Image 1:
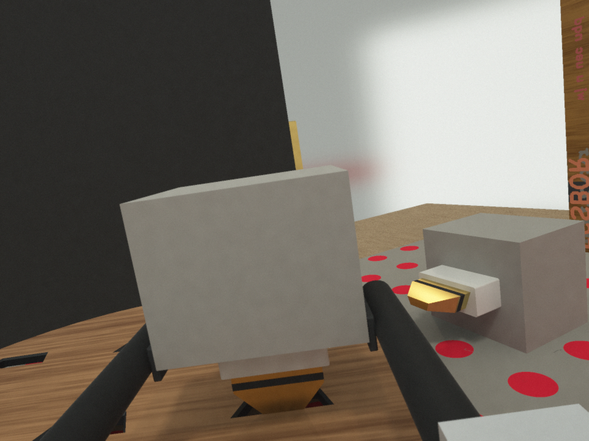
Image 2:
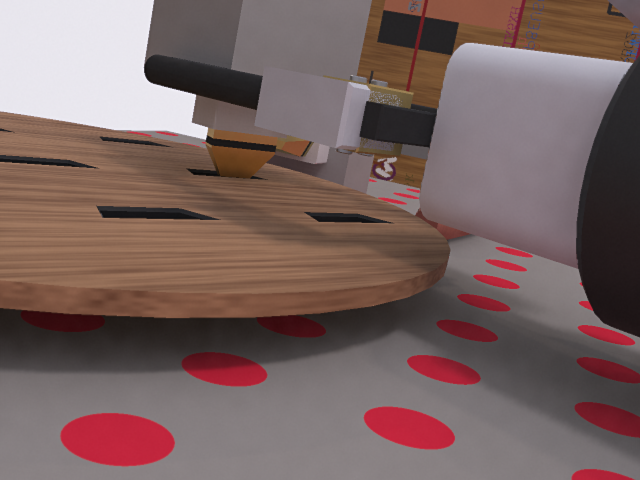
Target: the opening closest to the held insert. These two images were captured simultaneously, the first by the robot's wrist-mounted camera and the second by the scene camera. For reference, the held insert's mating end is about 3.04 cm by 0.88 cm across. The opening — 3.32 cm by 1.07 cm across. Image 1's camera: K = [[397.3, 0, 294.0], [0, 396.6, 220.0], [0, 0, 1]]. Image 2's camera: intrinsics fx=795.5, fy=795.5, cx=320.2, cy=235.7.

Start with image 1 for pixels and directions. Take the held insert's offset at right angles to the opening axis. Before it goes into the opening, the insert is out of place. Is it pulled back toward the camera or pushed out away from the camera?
Pulled back
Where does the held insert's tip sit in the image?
(283, 407)
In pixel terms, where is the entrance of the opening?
(282, 400)
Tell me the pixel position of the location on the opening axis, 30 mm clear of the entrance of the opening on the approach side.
(269, 322)
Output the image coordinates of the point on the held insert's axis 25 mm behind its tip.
(272, 341)
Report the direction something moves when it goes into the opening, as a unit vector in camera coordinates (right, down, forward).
[0.15, 0.98, 0.16]
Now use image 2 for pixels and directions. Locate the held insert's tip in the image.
(232, 176)
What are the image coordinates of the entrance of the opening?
(223, 173)
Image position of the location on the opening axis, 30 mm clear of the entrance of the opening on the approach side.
(236, 95)
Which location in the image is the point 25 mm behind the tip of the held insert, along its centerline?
(243, 110)
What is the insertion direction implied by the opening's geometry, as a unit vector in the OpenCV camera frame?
[-0.19, 0.96, 0.19]
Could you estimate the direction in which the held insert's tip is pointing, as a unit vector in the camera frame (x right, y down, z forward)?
[-0.19, 0.96, 0.19]
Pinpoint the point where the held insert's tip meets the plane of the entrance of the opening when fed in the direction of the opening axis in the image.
(232, 176)
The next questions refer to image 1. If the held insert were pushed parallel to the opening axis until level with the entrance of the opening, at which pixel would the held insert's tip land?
(284, 408)
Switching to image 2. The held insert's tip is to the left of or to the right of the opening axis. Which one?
right
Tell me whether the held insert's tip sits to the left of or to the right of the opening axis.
right
